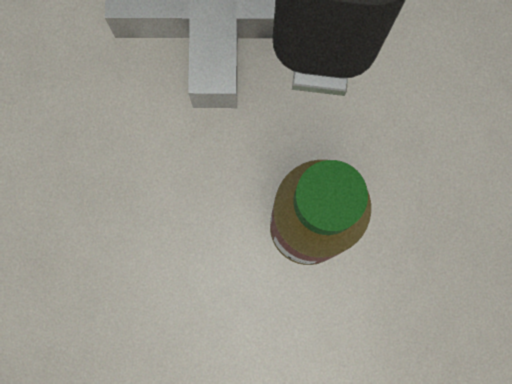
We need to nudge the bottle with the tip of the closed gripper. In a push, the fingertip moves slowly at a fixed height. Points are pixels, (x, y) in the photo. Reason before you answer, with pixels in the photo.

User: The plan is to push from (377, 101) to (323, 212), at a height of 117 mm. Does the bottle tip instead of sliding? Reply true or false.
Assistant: Center of mass: (316, 215)
The push is 117 mm up, and the edge of the base is 21 mm past the center of mass.
Tipping takes table friction over about 0.2, and most tables have more.
Answer: true
